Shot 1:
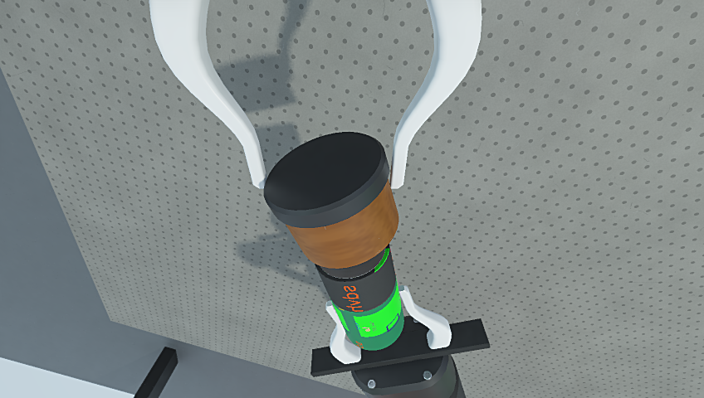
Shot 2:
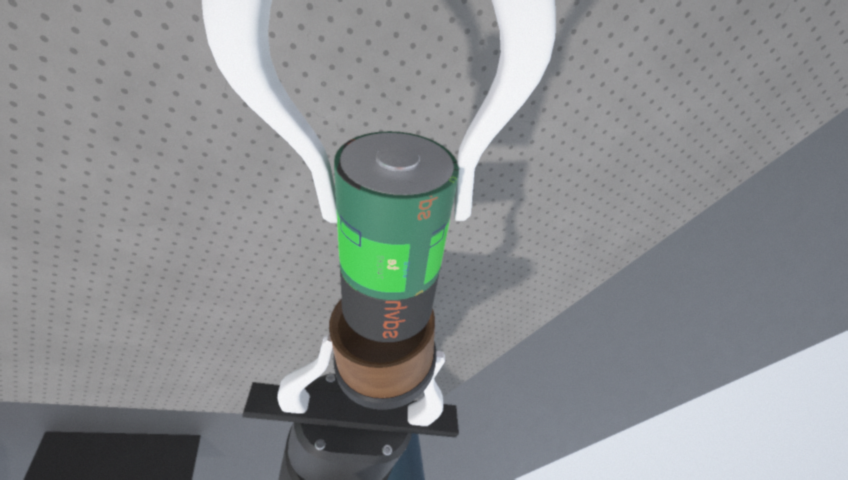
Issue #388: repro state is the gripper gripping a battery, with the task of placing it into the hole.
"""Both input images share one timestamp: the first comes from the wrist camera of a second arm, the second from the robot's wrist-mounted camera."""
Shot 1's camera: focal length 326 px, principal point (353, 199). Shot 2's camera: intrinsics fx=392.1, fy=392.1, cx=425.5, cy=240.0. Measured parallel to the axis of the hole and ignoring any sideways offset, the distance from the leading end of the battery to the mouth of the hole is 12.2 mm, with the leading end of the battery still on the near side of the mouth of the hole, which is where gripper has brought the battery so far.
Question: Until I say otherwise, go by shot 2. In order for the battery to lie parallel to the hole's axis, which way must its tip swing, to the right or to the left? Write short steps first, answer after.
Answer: Tip at (387, 303)
50 mm back along its center line: (395, 194)
If it were straight, that would be at (379, 192)
The difference has a component of 15.5 px to the right
At about 3.55 px/mm, that's 15.5 / 3.55 = 4.4 mm
Its tail end leans asin(4.4 / 50) = 5° that way, so its tip points to the left
So: Right
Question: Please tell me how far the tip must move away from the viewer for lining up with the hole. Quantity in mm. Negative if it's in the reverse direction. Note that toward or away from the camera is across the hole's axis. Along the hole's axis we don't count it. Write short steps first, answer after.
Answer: Shot 2: tip at (387, 303), hole at (382, 319)
Shot 1: tip at (350, 248), hole at (348, 225)
Let g be the gap along the axis, d the offset away from shot 2's camera, and s the offset to the right in shot 2
s ≈ 2.4 mm
In shot 2 it looks 5.5 mm out along the axis: 0.59 g + 0.8 d - 0.01 s = 5.5
In shot 1 it looks 9.5 mm out along the axis: 0.73 g - 0.63 d - 0.28 s = 9.5
Solving: g = 12.2 mm, d = -2.1 mm
So: 2.1
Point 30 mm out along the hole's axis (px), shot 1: (367, 268)
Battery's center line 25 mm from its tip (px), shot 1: (361, 282)
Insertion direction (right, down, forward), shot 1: [-0.29, -0.72, -0.64]
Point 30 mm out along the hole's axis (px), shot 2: (377, 266)
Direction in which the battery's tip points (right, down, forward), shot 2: [-0.11, 0.73, 0.68]
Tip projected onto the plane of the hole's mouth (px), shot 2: (389, 323)
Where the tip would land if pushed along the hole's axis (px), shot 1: (341, 230)
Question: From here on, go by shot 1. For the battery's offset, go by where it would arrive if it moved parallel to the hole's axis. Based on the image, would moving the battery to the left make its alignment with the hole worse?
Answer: Yes
